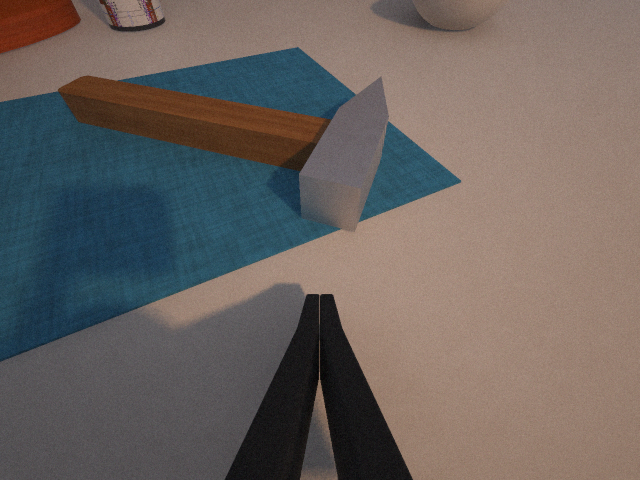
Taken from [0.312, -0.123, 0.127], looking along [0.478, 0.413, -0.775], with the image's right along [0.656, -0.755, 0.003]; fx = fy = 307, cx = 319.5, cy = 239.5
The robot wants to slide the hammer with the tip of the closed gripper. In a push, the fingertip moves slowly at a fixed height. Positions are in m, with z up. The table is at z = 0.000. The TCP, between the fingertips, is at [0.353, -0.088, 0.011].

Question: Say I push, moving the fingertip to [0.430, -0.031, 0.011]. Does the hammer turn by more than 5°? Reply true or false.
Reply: false

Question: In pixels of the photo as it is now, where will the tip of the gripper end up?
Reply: [332, 169]

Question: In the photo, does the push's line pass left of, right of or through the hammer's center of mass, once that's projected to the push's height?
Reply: Through it
